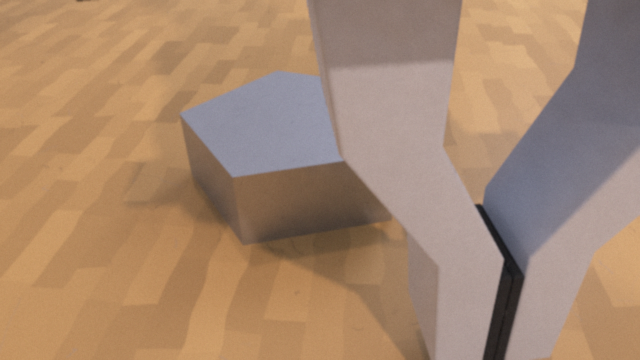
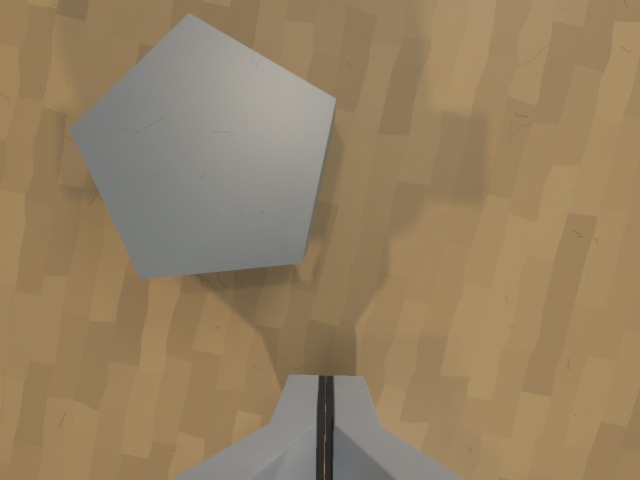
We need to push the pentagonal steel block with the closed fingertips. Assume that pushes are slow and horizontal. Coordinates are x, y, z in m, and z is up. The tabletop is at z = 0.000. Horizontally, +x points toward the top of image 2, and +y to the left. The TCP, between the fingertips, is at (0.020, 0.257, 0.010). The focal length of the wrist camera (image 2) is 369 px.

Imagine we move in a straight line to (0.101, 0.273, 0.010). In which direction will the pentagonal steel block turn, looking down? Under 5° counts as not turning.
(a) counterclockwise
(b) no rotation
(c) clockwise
a
